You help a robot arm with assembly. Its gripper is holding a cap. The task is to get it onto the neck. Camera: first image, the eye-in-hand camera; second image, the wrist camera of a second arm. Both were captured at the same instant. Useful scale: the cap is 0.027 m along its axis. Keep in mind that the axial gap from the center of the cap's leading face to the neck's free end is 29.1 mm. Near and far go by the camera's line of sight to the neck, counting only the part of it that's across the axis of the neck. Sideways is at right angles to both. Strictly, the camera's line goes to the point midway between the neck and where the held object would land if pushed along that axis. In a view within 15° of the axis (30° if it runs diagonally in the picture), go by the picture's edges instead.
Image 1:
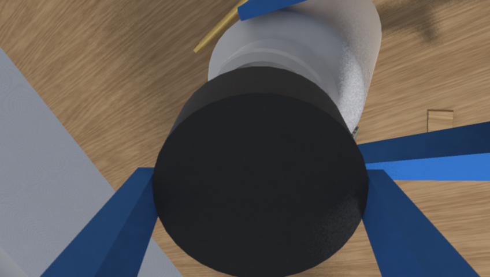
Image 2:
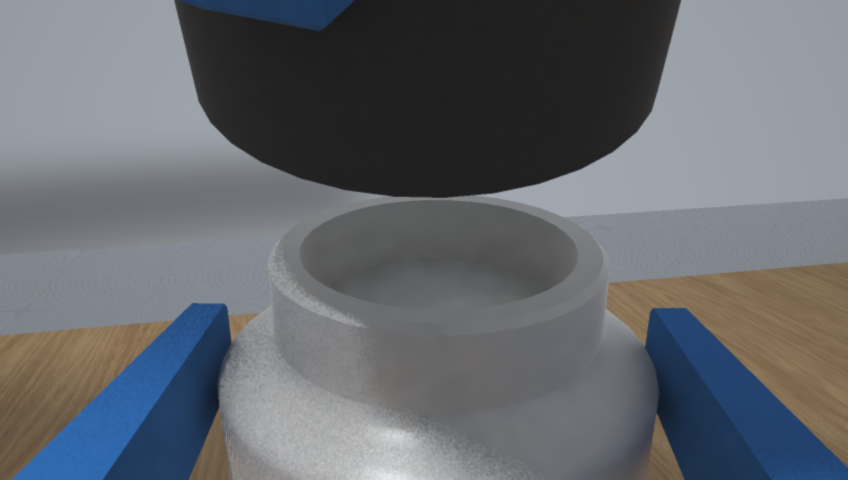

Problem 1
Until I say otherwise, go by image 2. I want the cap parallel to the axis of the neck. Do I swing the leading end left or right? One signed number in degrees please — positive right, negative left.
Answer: 0
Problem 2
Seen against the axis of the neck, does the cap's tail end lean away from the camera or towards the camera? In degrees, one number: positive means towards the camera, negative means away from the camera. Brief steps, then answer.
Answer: If it were straight, the cap would be seen about 82° from end-on
It's seen about 62° from end-on
Its tail end leans 82 - 62 = 20° towards the camera, so its leading end points away from the camera
Answer: 20
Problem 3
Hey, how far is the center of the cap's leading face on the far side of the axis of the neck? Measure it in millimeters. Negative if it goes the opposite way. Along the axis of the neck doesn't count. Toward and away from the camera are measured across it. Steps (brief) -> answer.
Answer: Image 2: leading end at [426, 57], neck at [438, 244]
Image 1: leading end at [259, 152], neck at [267, 112]
Let g be the gap along the axis, d the offset away from image 2's camera, and s the offset to the right in image 2
s ≈ -1.8 mm
In image 2 it looks 24.4 mm out along the axis: 0.92 g + 0.39 d = 24.4
In image 1 it looks 5.4 mm across the axis (right is positive): -0.63 d - 0.78 s = 5.4
Solving: g = 29.2 mm, d = -6.3 mm
Answer: -6.3
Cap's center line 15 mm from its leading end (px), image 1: [259, 174]
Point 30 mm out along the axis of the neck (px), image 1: [240, 151]
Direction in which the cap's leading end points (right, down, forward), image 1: [0.03, -0.40, 0.91]
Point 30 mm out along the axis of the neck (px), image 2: [440, 44]
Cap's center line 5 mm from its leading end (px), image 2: [427, 21]
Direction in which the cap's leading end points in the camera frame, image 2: [0.00, 0.74, 0.68]
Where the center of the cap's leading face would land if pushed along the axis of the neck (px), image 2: [426, 261]
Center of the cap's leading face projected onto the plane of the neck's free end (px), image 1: [283, 113]
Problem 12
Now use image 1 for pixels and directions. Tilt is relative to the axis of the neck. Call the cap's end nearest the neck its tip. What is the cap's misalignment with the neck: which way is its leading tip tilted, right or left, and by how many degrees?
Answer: Left, 13 degrees
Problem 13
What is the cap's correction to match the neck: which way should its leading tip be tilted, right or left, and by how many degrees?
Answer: Right, 13 degrees
